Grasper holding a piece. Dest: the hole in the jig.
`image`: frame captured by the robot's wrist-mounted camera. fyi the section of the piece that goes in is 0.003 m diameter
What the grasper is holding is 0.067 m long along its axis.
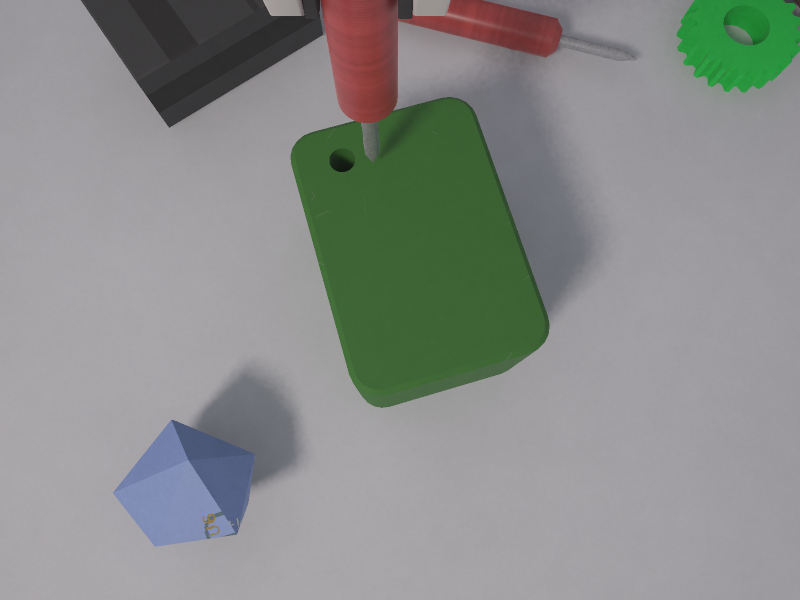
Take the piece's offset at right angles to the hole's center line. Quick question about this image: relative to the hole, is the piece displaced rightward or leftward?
It's displaced rightward.
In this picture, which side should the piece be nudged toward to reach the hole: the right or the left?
It should be nudged toward the left.
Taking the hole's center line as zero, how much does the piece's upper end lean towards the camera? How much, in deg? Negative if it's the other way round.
0
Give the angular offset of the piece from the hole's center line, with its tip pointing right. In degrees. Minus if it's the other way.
0
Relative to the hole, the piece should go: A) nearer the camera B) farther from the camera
B
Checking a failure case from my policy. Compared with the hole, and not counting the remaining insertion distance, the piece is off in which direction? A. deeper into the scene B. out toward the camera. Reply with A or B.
B
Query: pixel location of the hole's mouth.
(342, 160)
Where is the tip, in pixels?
(373, 161)
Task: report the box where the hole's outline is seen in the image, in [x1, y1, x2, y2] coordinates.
[329, 148, 355, 172]
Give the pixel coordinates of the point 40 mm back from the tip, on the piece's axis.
(361, 25)
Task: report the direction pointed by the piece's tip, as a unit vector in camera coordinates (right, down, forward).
[0.00, 0.22, 0.98]
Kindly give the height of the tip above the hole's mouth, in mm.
2.0 mm
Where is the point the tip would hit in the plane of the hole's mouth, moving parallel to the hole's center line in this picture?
(373, 166)
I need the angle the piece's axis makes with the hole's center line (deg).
0°
